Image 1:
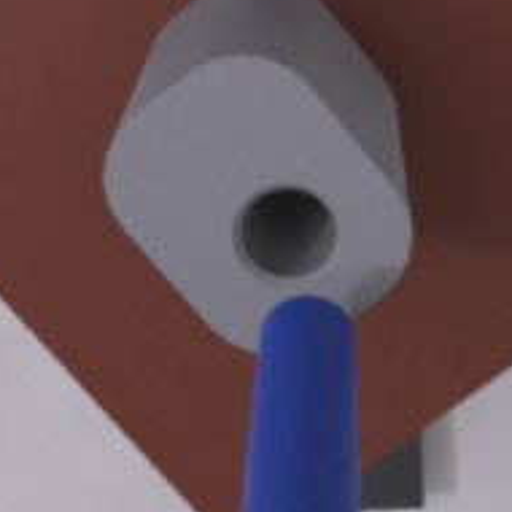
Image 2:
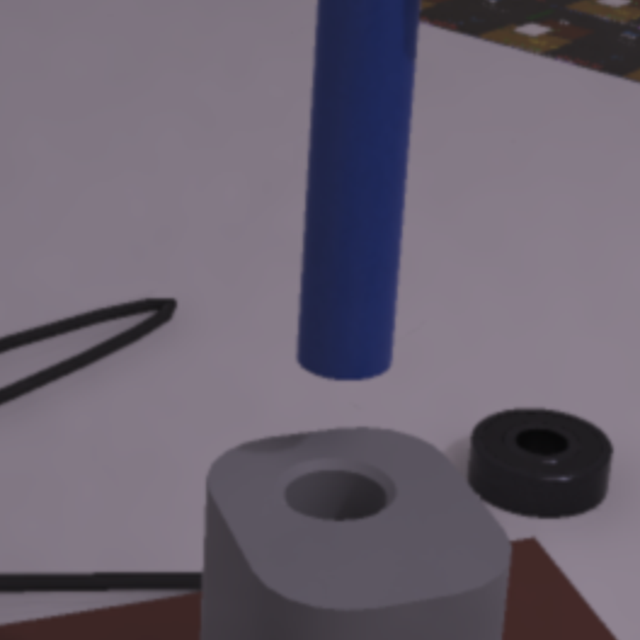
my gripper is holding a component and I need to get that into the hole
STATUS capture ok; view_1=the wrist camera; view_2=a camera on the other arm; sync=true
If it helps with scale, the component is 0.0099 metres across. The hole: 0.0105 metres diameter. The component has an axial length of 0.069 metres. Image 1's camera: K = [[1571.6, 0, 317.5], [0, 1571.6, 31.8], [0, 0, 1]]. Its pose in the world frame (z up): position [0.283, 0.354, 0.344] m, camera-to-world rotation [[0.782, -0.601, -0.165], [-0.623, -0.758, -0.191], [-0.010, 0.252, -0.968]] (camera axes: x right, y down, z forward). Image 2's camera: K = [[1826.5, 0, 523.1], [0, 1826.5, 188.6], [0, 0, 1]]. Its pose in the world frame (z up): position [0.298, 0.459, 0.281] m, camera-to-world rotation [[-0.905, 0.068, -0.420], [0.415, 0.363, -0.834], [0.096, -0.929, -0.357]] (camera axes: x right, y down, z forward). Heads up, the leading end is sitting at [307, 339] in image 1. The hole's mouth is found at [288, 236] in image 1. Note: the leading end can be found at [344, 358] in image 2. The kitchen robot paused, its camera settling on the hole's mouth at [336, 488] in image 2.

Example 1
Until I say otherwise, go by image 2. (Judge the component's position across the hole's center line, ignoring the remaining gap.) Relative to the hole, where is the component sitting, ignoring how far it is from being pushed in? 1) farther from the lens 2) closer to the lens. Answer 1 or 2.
1

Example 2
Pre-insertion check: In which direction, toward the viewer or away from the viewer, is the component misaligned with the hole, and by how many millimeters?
Away from the viewer, 7 mm

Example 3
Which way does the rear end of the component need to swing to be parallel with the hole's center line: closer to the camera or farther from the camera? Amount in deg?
0 deg
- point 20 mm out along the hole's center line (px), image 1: [283, 314]
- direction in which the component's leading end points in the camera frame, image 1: [0.01, -0.25, 0.97]
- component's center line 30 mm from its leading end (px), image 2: [363, 83]
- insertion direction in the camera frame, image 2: [-0.10, 0.93, 0.36]
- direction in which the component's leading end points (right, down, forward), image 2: [-0.10, 0.93, 0.36]
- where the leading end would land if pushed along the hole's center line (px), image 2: [337, 453]
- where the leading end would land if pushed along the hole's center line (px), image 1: [309, 294]

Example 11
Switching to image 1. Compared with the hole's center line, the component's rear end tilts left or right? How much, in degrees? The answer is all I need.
0 deg
